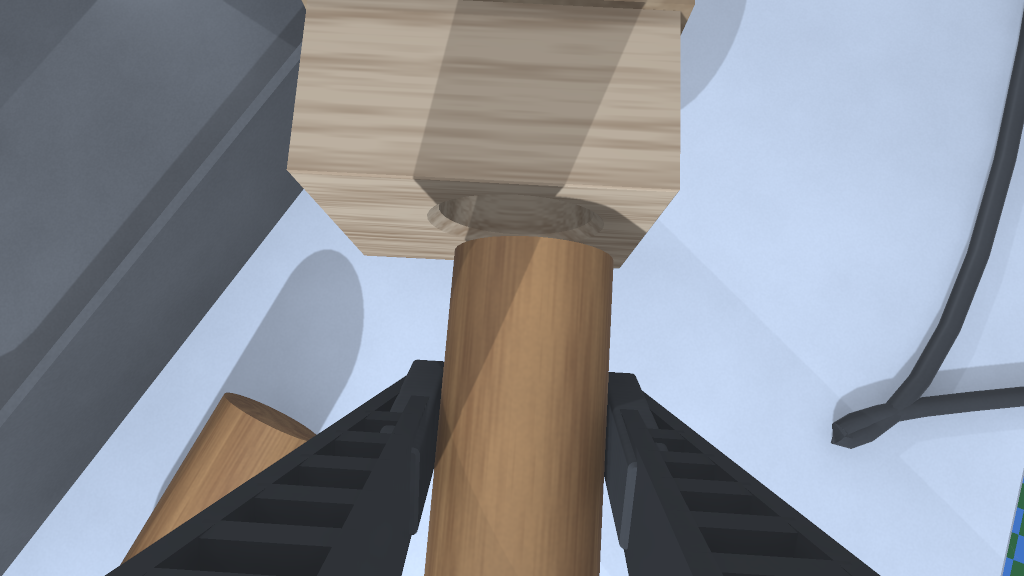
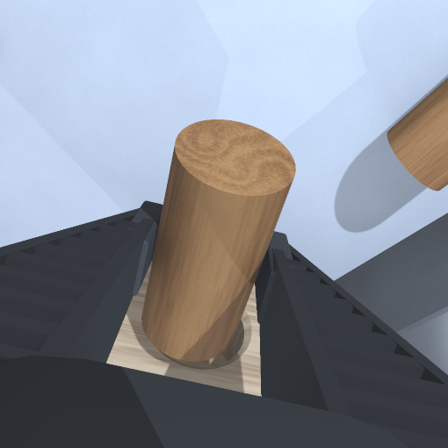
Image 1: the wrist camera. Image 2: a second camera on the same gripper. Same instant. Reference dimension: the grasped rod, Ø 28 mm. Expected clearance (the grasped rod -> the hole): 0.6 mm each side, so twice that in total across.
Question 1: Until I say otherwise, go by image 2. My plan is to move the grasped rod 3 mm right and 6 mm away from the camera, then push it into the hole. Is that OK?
Yes. It's already straight, so go ahead.
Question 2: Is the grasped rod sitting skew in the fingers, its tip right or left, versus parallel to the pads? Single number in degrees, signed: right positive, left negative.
-1
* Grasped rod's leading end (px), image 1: [533, 258]
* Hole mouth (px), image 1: [515, 223]
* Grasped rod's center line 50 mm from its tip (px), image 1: [512, 558]
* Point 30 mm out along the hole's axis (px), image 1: [507, 384]
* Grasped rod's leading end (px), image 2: [189, 320]
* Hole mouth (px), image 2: [200, 323]
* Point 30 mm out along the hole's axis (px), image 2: [217, 256]
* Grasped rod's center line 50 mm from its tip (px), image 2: [225, 192]
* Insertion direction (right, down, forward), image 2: [-0.22, 0.74, 0.64]
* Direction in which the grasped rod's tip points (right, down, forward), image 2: [-0.24, 0.73, 0.64]
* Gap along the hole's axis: 8 mm
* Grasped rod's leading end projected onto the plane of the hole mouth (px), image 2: [185, 337]
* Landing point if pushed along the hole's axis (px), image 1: [535, 214]
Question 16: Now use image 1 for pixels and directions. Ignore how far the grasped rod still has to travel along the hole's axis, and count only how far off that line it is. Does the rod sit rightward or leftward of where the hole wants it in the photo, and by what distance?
Rightward, 4 mm
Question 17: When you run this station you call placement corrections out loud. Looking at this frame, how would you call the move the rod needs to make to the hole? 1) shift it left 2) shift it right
1
